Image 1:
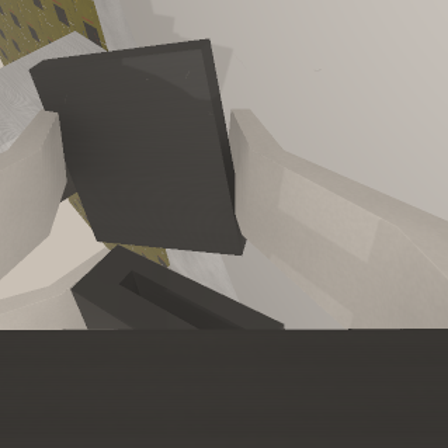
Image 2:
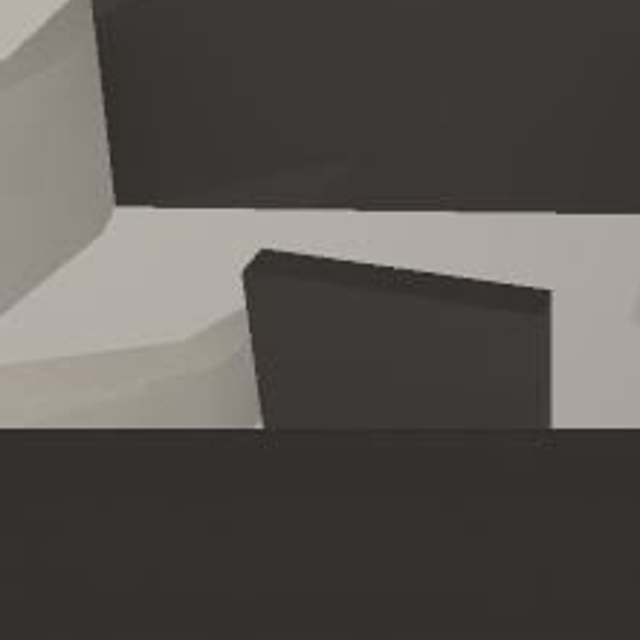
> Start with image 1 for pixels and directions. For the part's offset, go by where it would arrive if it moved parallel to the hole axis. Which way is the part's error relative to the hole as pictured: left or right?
Right
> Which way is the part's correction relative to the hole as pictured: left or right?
Left
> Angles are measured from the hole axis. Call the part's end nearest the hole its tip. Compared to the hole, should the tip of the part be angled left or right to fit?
Left.
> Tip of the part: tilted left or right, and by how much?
Right by 2°
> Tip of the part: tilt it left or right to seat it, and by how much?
Left by 2°
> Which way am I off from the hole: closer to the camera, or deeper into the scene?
Deeper into the scene.
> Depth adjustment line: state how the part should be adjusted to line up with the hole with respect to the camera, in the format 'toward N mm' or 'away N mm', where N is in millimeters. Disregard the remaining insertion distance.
toward 5.9 mm
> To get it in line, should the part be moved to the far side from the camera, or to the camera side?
To the camera side, 5.9 mm.
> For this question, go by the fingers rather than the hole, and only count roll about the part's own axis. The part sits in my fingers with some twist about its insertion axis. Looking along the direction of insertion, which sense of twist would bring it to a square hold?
Counterclockwise
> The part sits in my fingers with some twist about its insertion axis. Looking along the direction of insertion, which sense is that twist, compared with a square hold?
Clockwise
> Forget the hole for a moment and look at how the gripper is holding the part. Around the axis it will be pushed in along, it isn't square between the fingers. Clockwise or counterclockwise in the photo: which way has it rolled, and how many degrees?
clockwise, 23 degrees
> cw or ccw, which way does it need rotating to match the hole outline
cw
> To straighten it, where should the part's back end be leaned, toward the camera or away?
It should be leaned toward the camera.
